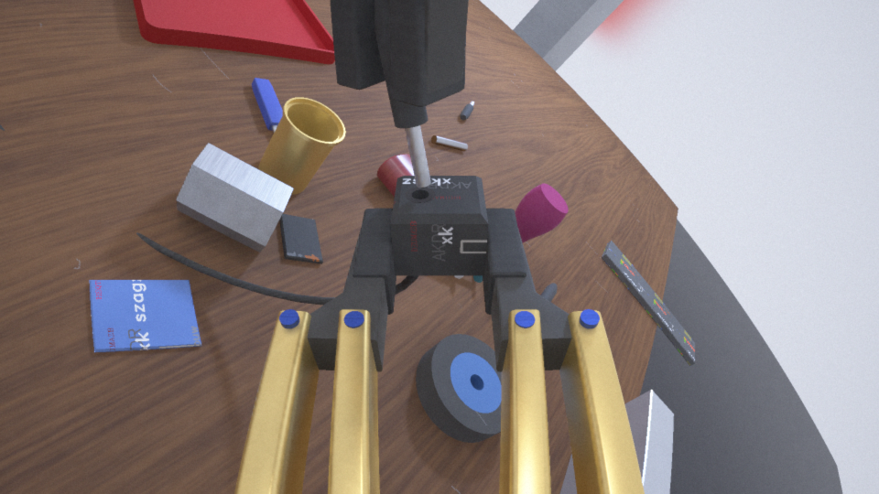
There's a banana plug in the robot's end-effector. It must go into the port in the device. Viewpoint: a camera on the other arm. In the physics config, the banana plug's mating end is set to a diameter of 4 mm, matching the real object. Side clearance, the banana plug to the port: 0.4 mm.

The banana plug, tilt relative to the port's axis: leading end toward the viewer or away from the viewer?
Toward
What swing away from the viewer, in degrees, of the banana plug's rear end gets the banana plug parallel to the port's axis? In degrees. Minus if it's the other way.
-5
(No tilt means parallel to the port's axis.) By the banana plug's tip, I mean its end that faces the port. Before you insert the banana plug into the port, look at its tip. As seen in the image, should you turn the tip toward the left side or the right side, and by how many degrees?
The left side, 9 degrees
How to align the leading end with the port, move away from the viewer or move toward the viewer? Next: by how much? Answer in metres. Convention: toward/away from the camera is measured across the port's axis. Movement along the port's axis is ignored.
Toward, 0.0007 m
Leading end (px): [424, 185]
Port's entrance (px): [420, 194]
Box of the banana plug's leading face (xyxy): [418, 183, 429, 188]
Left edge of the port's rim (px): [411, 194]
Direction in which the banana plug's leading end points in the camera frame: [0.16, 0.82, 0.55]
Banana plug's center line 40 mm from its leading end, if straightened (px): [421, 36]
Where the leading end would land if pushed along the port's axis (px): [424, 193]
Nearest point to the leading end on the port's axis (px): [420, 187]
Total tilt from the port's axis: 10°
